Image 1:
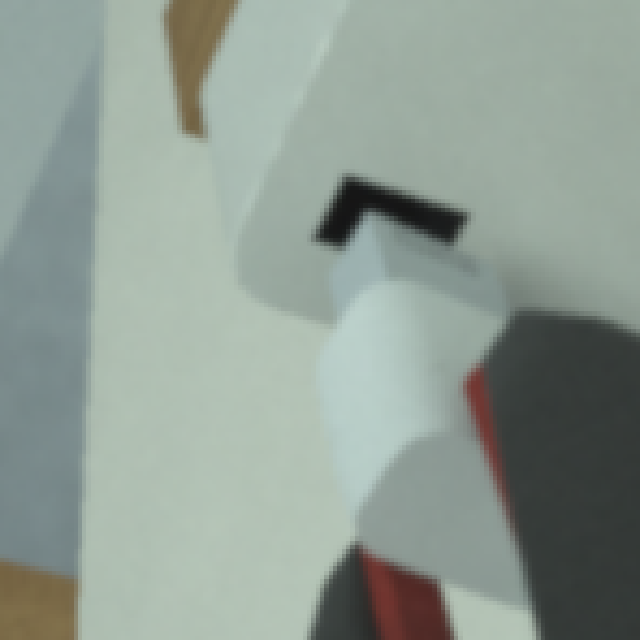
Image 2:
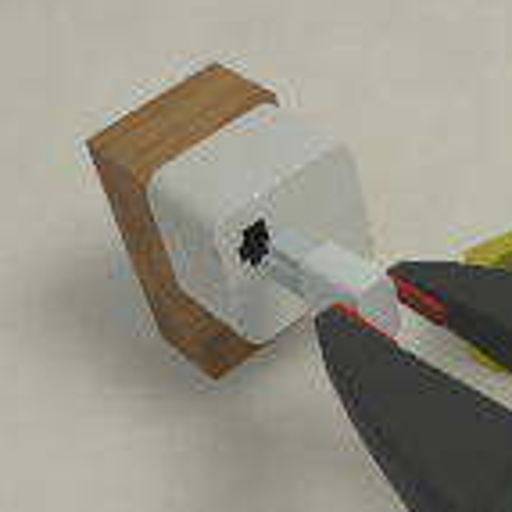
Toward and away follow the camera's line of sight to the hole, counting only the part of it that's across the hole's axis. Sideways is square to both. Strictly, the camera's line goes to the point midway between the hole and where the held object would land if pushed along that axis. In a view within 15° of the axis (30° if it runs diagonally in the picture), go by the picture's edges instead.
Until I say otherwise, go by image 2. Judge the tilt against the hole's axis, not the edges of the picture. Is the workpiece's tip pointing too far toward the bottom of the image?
Yes

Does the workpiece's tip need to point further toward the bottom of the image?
No

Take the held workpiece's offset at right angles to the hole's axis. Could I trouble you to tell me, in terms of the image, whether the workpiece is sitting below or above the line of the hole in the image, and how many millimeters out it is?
Above, 1 mm

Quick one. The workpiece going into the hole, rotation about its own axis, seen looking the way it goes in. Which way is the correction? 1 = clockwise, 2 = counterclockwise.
2
